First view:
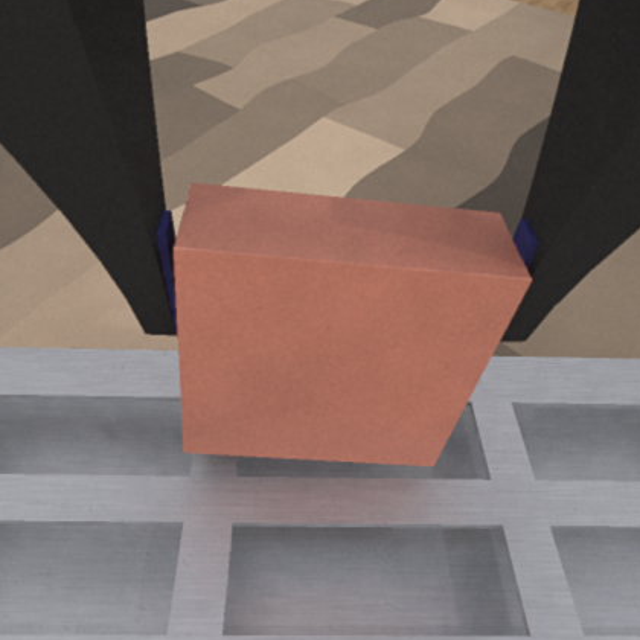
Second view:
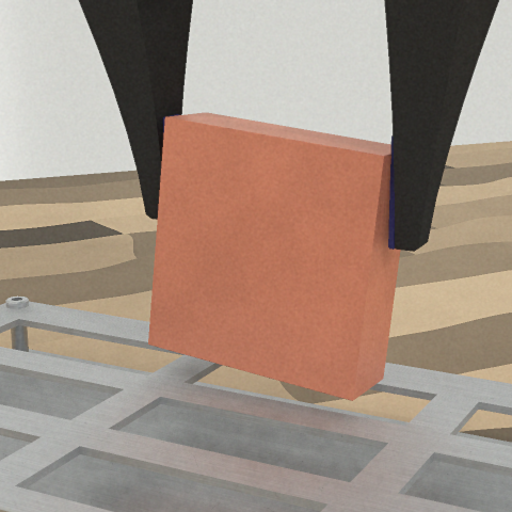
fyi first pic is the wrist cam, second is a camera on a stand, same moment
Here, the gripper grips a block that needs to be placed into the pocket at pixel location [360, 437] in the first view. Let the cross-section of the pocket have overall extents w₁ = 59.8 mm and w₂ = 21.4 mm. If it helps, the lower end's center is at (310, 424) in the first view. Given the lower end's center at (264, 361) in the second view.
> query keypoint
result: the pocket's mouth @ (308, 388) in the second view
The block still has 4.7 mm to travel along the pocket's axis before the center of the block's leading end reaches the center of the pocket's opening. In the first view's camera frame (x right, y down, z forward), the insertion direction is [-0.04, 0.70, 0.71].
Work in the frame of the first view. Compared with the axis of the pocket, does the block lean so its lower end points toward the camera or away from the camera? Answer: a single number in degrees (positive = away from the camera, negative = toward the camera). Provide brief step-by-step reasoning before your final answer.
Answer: If it were straight, the block would be seen about 31° from end-on
It's seen about 35° from end-on
Its back end leans 35 - 31 = 4° away from the camera, so its lower end points toward the camera
=> -4
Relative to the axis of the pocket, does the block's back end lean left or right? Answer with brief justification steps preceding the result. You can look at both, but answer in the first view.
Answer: Lower end at (310, 424)
50 mm back along its center line: (345, 266)
If it were straight, that would be at (322, 275)
The difference has a component of 20.5 px right
At about 5.59 px/mm, that's 20.5 / 5.59 = 3.7 mm
Its back end leans asin(3.7 / 50) = 4° that way, so its lower end points left
=> Right
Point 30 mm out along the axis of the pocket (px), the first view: (376, 363)
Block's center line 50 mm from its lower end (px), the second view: (284, 167)
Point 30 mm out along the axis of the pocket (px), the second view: (309, 272)
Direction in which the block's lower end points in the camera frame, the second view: [-0.11, 0.96, 0.25]
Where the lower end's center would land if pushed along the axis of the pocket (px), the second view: (264, 379)
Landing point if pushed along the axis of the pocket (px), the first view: (309, 434)
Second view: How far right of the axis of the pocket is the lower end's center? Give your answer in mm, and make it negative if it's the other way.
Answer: -11.2
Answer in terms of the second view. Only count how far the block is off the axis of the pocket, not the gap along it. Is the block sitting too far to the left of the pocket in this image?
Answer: Yes
